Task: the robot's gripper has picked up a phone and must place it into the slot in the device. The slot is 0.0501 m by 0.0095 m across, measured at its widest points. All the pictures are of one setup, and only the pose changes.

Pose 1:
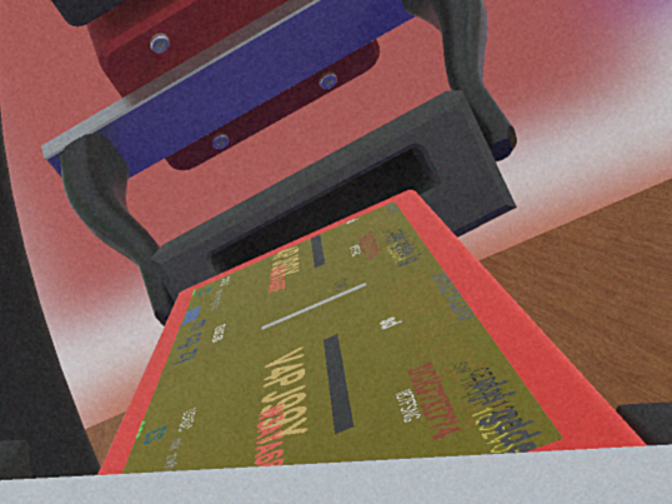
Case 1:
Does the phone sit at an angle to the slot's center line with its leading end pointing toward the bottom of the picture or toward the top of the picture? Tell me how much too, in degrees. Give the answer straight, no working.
Up, 2°
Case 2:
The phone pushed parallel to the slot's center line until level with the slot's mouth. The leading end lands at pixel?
[299, 245]

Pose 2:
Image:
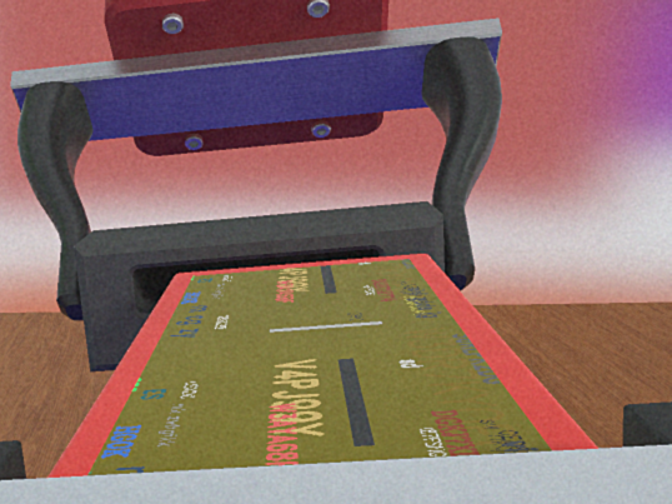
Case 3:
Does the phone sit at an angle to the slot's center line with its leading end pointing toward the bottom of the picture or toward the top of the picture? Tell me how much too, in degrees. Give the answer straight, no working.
Down, 1°
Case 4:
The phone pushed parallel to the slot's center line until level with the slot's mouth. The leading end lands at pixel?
[300, 279]

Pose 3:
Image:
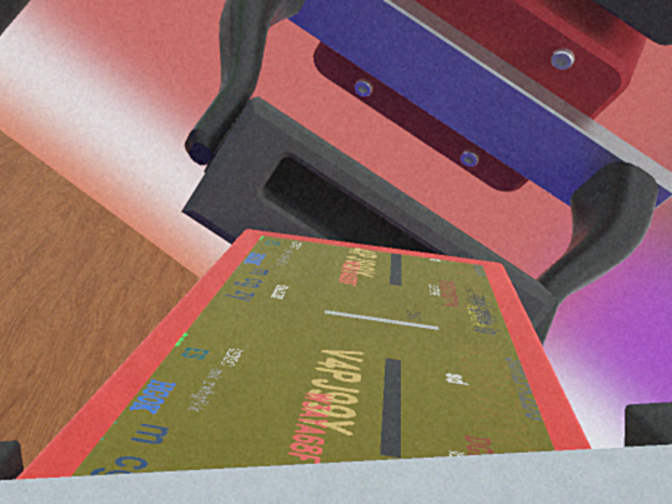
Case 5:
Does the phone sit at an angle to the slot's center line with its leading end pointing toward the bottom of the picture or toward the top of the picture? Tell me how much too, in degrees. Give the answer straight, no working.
Up, 1°
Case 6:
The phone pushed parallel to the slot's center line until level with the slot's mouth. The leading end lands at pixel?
[364, 257]

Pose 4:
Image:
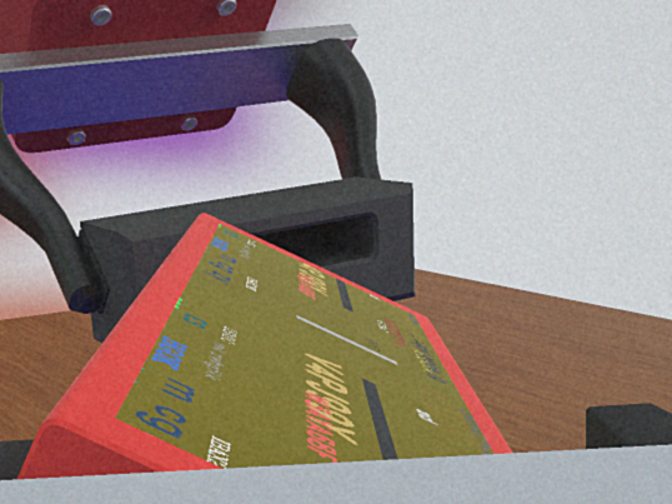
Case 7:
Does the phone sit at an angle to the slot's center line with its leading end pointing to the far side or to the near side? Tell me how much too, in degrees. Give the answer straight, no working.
Far side, 31°
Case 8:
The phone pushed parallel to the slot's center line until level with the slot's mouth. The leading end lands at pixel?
[247, 268]
